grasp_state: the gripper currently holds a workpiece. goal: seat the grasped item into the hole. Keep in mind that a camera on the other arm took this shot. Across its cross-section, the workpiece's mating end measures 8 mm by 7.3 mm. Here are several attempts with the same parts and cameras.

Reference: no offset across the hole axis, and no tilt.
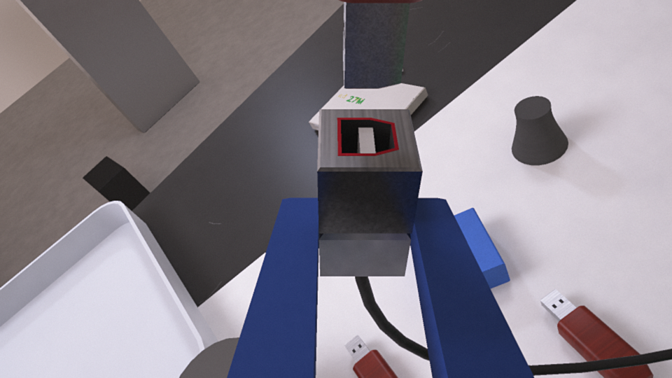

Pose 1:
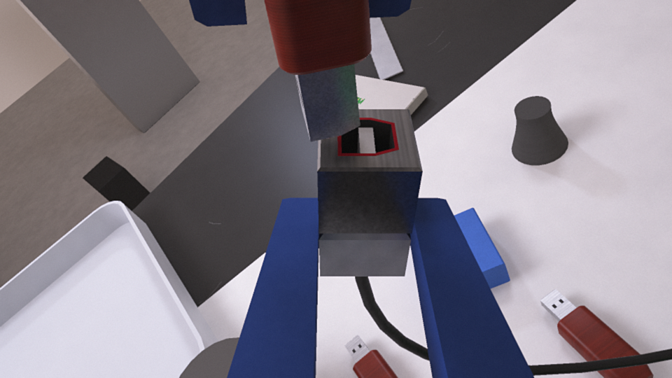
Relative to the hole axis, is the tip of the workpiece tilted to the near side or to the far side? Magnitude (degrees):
far side, 1.9°

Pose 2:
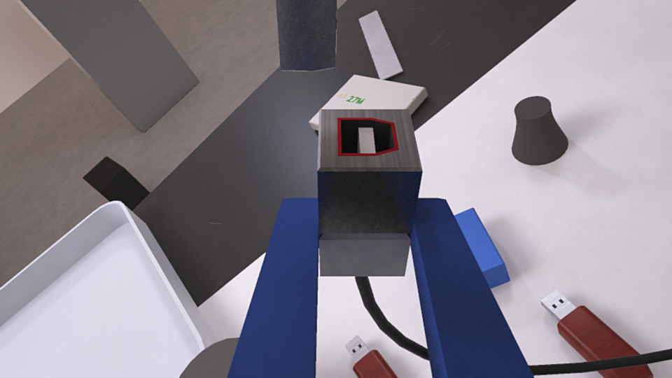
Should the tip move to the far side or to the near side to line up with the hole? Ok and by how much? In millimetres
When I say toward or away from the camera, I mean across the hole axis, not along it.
near side, 4.3 mm
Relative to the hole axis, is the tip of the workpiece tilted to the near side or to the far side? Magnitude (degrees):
0.0°
